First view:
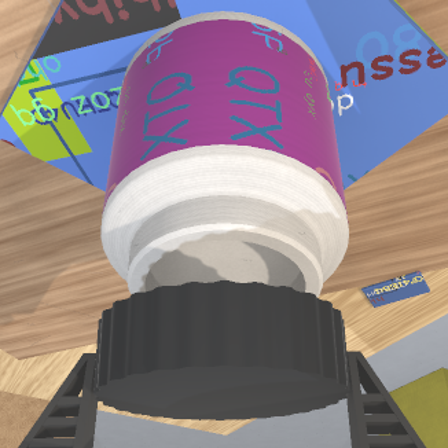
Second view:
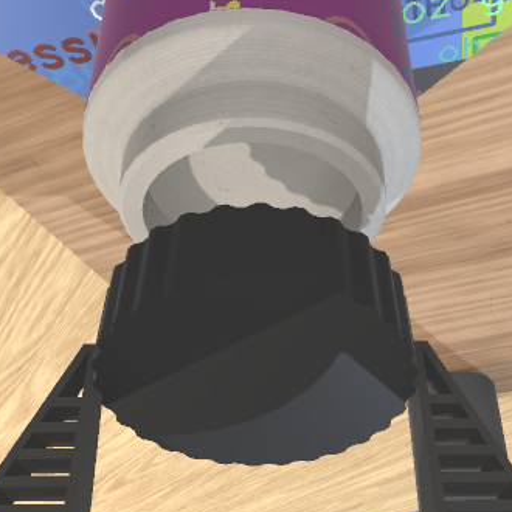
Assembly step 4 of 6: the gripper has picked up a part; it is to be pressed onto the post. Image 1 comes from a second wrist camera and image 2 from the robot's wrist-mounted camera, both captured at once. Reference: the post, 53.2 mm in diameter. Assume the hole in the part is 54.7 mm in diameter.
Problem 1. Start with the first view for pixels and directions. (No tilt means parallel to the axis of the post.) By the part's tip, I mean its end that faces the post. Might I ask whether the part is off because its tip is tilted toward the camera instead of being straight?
Yes
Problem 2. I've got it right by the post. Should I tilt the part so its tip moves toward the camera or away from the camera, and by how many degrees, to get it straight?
Tip away from the camera, 11°
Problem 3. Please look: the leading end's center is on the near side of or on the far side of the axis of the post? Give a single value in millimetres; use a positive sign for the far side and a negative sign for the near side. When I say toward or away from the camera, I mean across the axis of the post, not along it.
-9
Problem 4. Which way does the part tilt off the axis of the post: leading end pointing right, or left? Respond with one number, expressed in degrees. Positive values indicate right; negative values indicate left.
-1
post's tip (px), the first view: (225, 291)
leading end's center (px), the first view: (222, 329)
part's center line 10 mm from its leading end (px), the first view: (222, 369)
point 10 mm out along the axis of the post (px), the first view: (225, 322)
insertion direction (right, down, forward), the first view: [-0.01, -0.87, 0.50]
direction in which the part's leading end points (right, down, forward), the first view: [-0.02, -0.95, 0.33]
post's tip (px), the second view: (253, 220)
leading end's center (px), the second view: (257, 317)
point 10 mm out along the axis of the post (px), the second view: (252, 262)
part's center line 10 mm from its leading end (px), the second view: (256, 357)
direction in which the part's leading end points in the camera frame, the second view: [0.00, -0.76, 0.65]
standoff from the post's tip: 17 mm
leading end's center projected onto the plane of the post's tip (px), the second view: (257, 246)
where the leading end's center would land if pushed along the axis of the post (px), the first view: (222, 272)
